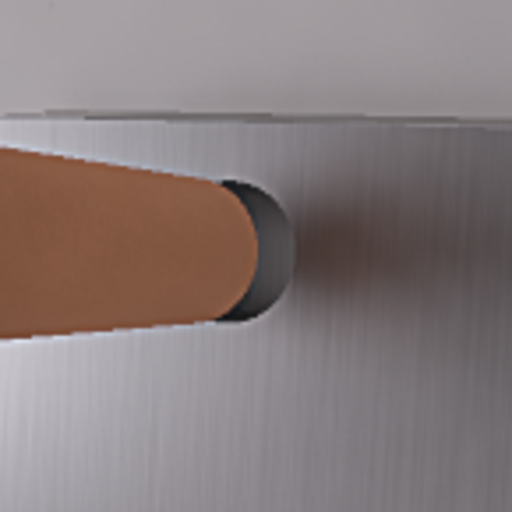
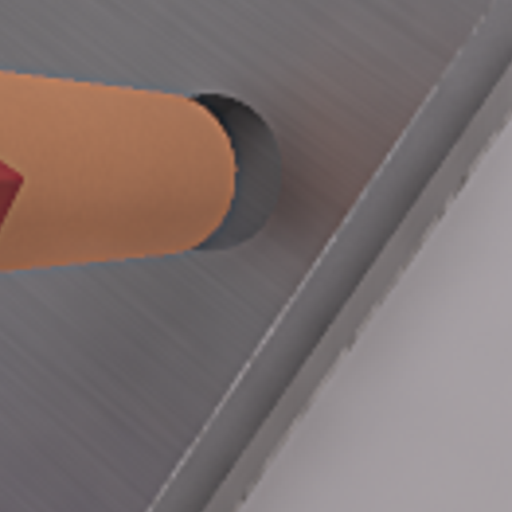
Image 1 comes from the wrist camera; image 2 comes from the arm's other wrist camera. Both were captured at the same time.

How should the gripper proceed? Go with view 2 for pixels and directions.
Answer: It's lined up and straight, so guide it straight in.
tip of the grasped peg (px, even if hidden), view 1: (196, 251)
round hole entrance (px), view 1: (228, 252)
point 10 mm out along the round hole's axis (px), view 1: (197, 251)
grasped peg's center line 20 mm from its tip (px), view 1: (122, 248)
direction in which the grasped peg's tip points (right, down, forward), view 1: [0.38, -0.01, 0.92]
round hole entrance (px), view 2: (208, 172)
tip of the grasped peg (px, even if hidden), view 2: (168, 174)
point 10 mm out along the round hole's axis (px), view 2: (173, 172)
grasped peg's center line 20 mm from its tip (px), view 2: (84, 173)
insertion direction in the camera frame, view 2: [0.38, -0.01, 0.92]
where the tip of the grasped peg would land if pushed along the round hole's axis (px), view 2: (207, 174)
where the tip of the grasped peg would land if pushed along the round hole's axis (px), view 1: (230, 252)
